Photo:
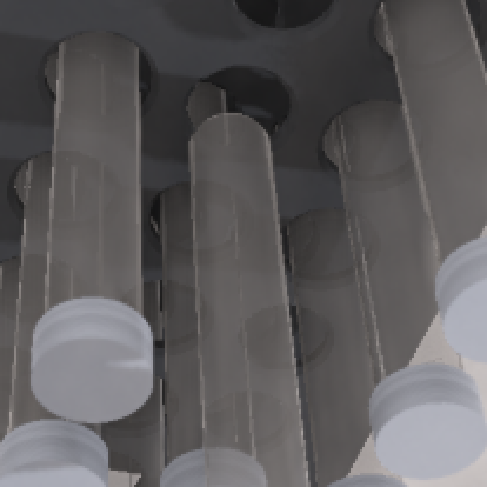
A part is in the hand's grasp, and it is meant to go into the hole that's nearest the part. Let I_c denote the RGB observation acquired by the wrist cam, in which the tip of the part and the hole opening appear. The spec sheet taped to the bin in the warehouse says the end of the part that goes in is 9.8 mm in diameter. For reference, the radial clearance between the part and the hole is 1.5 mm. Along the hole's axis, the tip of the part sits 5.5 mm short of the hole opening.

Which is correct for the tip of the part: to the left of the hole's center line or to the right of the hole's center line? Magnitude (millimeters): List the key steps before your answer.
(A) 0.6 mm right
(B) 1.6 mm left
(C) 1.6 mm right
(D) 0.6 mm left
Tip at [229, 143], hole at [239, 114]
Gap along the axis ≈ 5.5 mm
Pushed straight in, it lands at [227, 115]
Its miss has a component of 12.9 px left
Scale that way ≈ 8.15 px/mm
Offset = 12.9 / 8.15 = 1.6 mm
Answer: B
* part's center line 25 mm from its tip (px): [240, 282]
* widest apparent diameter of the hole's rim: 104 px
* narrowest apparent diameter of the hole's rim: 86 px
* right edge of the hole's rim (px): [291, 110]
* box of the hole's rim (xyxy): [187, 71, 291, 156]
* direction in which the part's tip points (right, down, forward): [-0.06, -0.71, 0.70]
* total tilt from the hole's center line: 0°
